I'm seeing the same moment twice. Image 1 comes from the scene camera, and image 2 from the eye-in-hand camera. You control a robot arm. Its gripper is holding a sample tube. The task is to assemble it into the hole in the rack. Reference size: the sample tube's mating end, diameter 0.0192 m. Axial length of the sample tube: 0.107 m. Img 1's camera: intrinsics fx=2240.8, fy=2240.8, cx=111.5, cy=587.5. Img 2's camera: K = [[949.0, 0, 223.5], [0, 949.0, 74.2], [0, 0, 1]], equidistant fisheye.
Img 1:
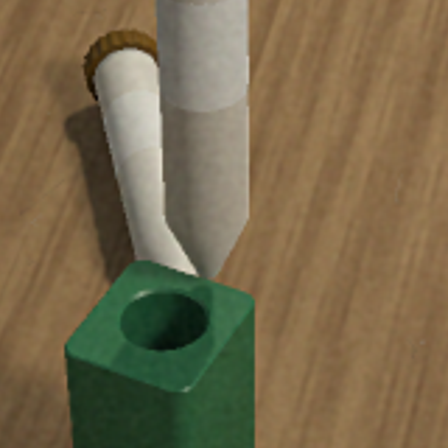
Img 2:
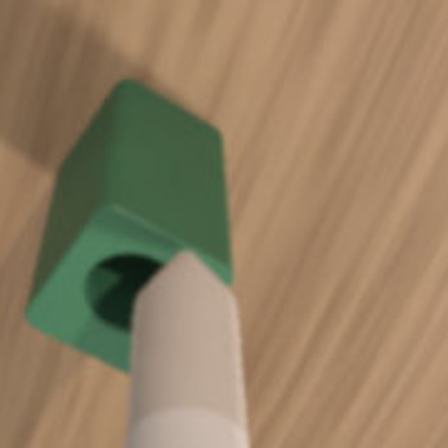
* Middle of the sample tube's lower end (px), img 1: (208, 272)
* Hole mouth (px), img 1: (163, 318)
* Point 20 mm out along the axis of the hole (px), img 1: (160, 251)
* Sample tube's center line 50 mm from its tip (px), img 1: (203, 95)
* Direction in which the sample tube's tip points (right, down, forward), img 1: [0.05, 0.66, 0.75]
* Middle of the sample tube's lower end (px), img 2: (185, 260)
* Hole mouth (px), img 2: (130, 294)
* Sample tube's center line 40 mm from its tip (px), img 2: (186, 395)
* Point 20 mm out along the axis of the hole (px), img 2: (126, 355)
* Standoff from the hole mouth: 3.2 mm
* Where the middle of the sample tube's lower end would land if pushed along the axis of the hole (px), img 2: (185, 251)
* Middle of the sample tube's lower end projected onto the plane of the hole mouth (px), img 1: (208, 283)
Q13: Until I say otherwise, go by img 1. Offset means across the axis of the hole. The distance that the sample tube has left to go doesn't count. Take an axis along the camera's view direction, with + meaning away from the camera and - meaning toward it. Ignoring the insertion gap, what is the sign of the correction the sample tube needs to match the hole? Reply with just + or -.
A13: -
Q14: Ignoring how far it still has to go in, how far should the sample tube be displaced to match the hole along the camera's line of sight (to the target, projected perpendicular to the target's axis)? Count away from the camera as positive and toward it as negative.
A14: -11.8 mm
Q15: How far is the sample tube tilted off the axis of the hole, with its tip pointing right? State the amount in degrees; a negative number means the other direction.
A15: 0
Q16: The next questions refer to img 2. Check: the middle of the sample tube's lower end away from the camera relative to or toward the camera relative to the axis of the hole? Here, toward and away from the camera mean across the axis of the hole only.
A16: Toward
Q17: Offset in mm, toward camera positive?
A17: 11.6 mm
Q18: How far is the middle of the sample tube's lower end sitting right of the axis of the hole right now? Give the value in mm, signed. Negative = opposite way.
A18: 11.0
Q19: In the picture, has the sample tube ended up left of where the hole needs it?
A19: No
